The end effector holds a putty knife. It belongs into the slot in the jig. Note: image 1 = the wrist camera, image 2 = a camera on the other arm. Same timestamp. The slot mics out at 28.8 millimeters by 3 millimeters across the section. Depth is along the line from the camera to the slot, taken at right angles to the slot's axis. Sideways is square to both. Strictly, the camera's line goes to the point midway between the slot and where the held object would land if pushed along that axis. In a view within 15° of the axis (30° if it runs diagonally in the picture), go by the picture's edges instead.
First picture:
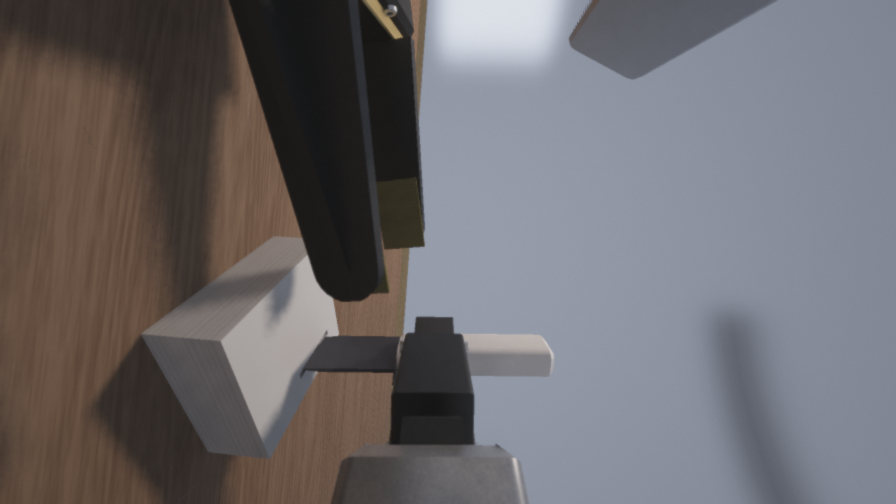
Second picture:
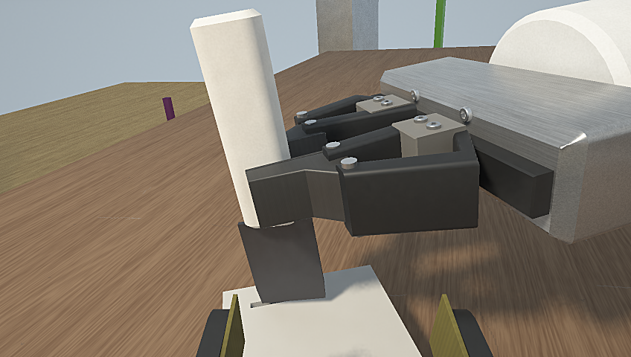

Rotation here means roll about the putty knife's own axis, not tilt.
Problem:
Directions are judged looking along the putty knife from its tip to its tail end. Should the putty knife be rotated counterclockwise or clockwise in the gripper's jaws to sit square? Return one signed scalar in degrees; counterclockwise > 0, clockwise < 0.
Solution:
-18
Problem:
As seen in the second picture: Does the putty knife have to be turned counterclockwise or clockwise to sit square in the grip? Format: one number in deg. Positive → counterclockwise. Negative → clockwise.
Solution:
+18
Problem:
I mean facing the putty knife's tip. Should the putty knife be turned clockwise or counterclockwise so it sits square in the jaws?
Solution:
clockwise
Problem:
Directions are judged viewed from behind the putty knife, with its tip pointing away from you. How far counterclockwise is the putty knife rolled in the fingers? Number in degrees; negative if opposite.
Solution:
-18
